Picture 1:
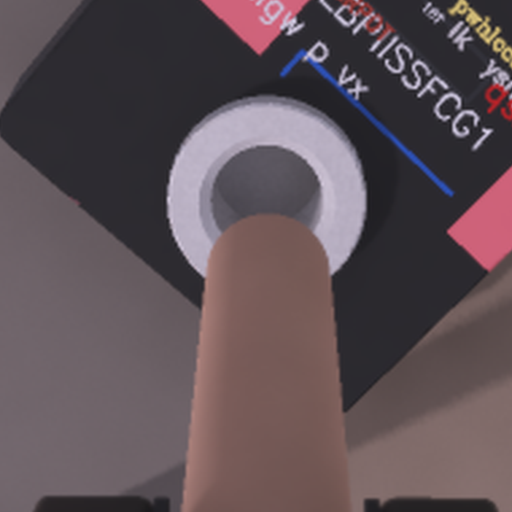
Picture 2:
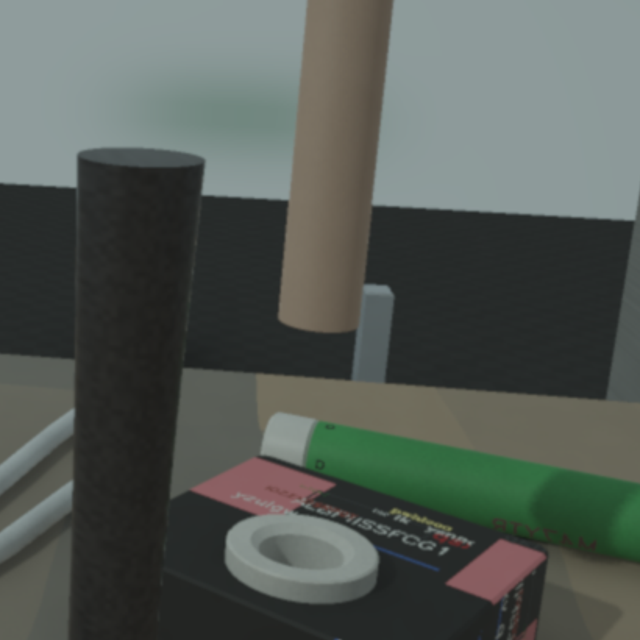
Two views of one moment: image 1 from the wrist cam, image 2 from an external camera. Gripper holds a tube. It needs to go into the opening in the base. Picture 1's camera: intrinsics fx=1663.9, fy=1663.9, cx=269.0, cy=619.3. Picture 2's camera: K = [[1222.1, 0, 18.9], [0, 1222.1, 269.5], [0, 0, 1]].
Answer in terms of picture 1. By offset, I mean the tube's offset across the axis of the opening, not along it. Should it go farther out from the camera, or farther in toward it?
Farther out from the camera, 4.6 mm.
